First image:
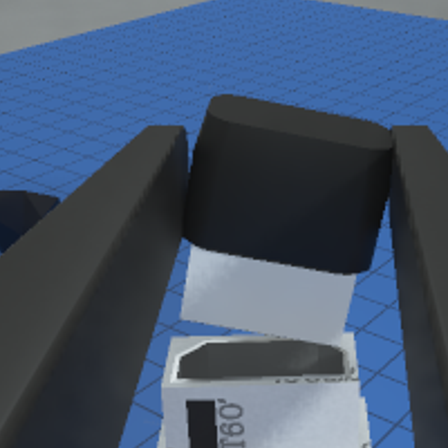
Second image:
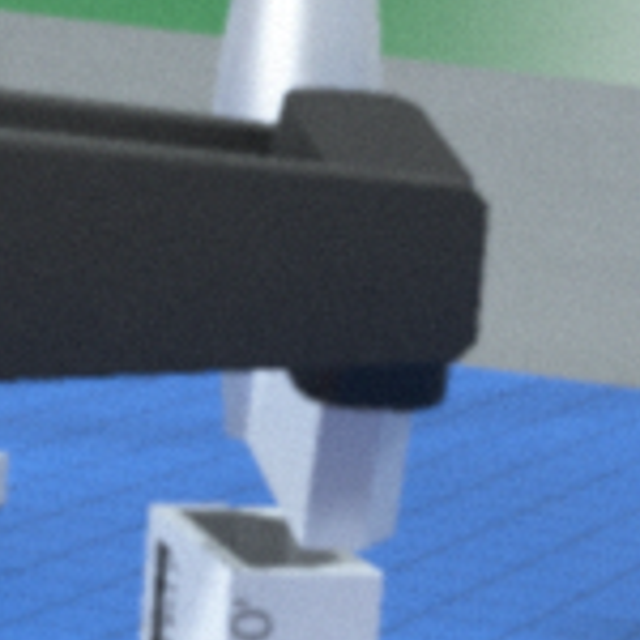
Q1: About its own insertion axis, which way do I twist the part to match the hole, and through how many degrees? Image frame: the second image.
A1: Counterclockwise, through 3 degrees.

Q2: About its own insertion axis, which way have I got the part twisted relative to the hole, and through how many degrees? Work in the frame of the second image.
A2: Clockwise, through 3 degrees.

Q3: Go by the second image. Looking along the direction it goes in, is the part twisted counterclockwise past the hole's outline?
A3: No.

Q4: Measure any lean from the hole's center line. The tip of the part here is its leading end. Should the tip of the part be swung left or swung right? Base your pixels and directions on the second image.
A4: It should be swung right.

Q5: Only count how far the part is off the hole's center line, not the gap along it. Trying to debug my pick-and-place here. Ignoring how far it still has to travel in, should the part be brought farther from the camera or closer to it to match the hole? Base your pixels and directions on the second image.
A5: Closer

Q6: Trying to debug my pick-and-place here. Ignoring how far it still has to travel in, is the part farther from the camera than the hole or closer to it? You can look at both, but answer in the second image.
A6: Farther

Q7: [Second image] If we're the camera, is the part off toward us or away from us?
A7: away from us

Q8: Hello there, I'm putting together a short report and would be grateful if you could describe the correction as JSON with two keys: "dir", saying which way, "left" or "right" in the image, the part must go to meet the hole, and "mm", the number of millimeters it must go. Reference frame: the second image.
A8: {"dir": "left", "mm": 4.5}

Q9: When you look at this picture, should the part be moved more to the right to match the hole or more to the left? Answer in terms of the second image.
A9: left

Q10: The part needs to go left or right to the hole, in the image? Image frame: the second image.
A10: Left

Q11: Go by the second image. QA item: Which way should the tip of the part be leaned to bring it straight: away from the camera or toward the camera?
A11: The tip should be leaned 11° toward the camera.
